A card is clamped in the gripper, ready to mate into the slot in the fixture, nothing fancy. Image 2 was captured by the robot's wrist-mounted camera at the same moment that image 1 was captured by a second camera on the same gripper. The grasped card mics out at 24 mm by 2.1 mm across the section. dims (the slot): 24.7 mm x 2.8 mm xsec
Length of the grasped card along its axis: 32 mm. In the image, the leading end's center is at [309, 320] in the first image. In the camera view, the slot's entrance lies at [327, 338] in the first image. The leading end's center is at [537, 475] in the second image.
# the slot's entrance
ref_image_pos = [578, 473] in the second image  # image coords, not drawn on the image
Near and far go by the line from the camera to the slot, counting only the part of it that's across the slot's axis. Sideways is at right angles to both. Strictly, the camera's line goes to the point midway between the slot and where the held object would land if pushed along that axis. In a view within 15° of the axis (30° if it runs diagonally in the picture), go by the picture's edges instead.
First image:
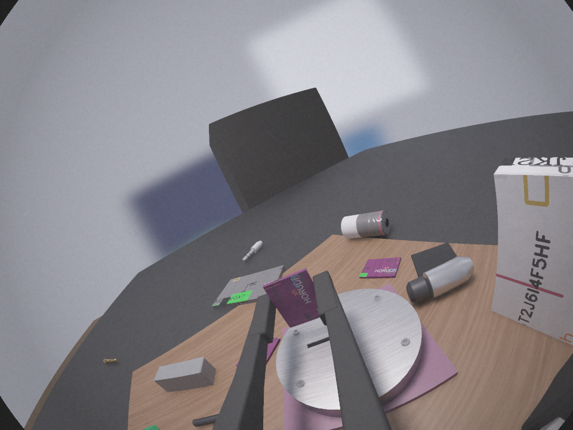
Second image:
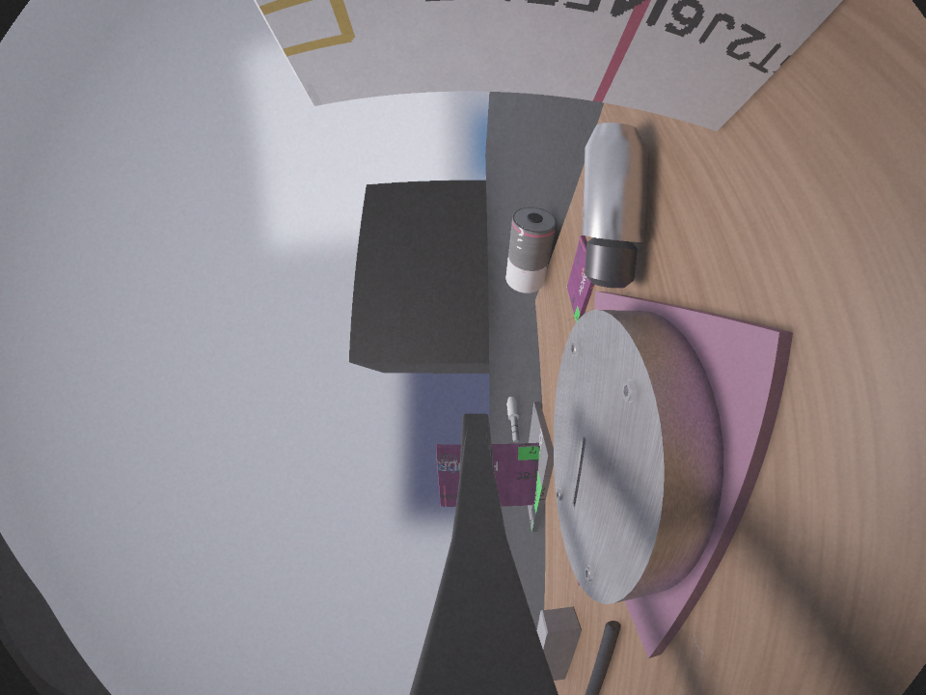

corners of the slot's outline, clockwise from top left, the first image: [307, 344], [348, 328], [349, 332], [307, 347]
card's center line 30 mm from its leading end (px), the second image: [444, 477]
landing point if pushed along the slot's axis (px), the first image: [316, 331]
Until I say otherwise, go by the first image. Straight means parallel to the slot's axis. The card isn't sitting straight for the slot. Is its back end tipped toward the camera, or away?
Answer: Away
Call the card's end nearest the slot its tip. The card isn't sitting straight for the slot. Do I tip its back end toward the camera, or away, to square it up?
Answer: Toward
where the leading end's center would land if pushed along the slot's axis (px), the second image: [569, 473]
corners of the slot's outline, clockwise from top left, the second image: [582, 435], [585, 440], [574, 508], [572, 502]
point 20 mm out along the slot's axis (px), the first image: [314, 316]
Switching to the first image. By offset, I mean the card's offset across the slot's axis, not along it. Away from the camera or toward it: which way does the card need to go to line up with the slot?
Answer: toward
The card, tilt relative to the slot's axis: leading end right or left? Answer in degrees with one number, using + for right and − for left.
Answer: +0.6
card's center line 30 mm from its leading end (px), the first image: [285, 280]
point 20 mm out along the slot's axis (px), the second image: [513, 477]
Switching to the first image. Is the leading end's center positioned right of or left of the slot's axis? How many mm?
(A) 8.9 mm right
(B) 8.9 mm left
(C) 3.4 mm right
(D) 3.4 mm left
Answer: D
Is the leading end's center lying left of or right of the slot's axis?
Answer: left
